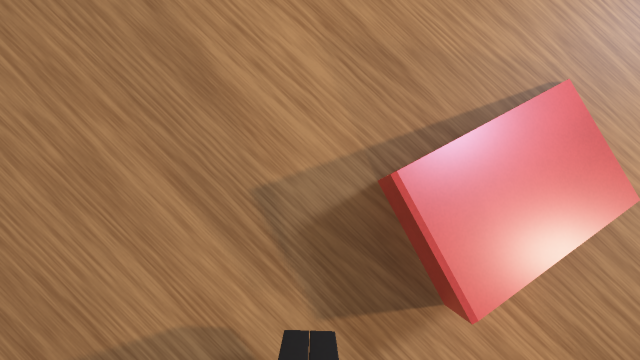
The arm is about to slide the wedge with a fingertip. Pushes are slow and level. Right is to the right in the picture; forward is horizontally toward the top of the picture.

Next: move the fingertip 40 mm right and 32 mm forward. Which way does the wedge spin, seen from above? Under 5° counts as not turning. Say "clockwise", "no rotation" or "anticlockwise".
no rotation
